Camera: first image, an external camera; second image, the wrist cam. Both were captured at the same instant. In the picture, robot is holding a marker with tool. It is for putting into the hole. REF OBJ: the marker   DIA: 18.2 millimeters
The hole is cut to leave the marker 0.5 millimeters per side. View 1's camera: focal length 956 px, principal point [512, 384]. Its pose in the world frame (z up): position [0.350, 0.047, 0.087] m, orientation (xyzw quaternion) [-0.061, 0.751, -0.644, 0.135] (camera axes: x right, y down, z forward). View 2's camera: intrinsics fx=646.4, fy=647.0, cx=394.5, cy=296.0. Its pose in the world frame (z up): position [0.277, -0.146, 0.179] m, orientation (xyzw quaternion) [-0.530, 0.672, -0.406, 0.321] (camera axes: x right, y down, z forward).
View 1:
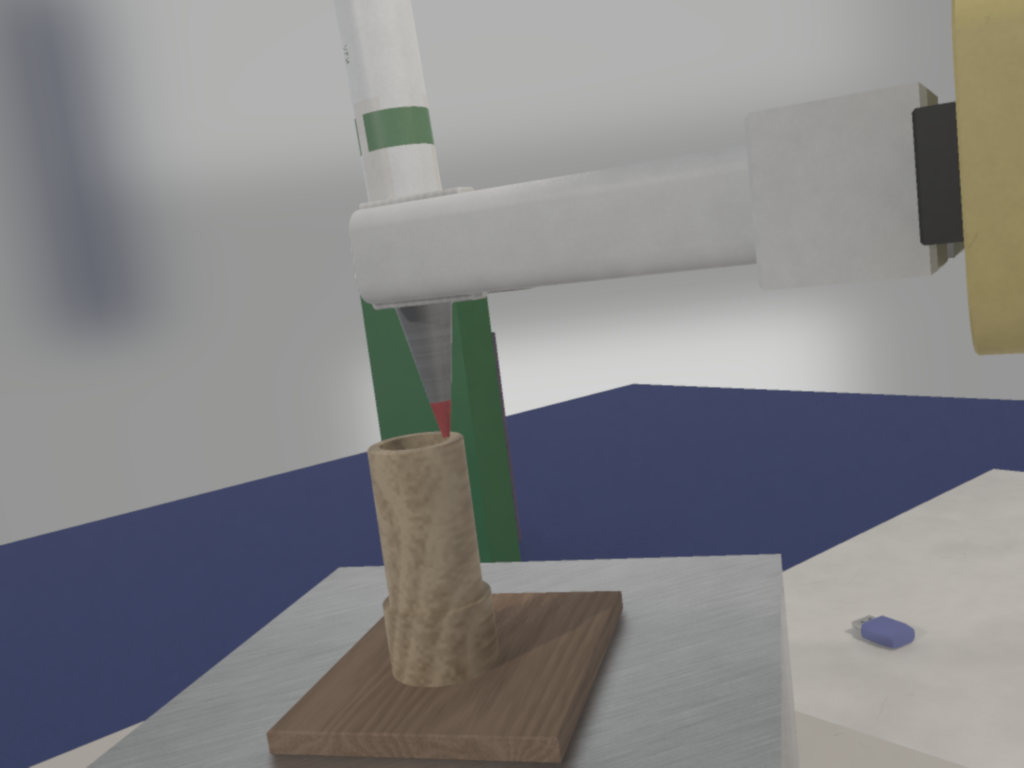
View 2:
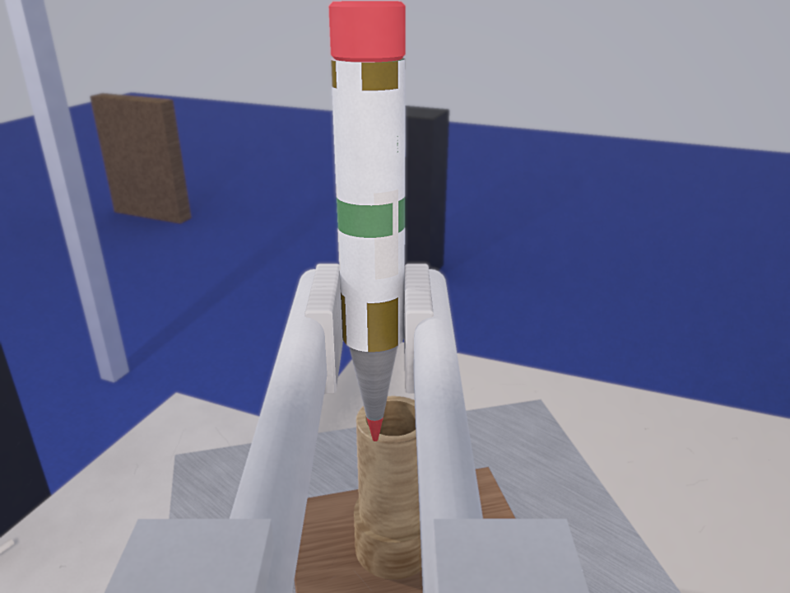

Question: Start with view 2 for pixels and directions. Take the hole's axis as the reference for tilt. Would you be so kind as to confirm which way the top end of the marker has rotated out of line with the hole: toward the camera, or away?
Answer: Away

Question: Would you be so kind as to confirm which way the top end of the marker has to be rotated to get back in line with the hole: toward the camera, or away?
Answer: Toward

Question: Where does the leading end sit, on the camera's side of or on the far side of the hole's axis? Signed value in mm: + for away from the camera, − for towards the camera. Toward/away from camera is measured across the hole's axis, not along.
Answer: -14.1

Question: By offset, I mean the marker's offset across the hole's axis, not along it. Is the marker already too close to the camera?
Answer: Yes

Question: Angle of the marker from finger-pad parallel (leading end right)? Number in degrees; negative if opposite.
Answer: 0

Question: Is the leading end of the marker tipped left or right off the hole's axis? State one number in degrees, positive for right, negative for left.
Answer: 0
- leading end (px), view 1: [446, 437]
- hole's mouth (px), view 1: [415, 441]
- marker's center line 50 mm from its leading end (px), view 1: [413, 240]
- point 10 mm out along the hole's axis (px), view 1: [410, 405]
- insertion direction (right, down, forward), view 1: [0.12, 0.98, 0.13]
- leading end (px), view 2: [375, 439]
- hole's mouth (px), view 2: [393, 417]
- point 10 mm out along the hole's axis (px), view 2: [393, 393]
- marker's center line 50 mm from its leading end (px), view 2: [372, 298]
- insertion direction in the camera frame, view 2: [0.00, 0.89, 0.46]
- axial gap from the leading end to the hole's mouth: 2.4 mm
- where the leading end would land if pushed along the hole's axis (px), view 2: [375, 445]
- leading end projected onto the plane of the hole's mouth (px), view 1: [447, 446]

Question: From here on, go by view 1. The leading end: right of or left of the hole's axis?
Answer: right
